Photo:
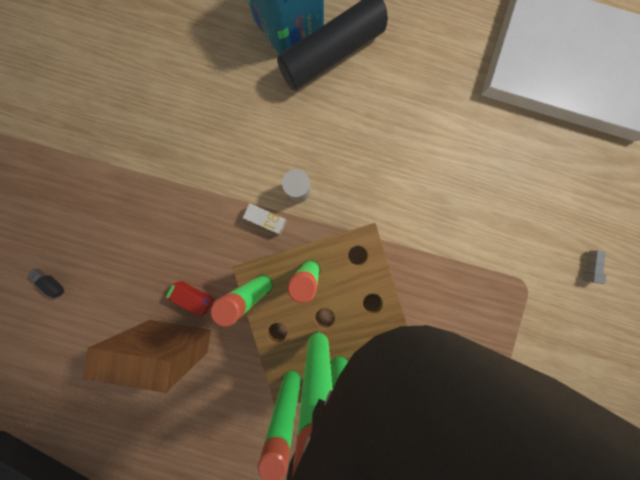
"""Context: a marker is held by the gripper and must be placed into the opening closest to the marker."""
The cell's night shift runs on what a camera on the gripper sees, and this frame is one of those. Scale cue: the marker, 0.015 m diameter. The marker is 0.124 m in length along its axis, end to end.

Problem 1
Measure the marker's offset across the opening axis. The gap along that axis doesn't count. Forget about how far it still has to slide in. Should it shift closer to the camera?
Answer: Yes

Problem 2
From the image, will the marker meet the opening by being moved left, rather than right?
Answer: No
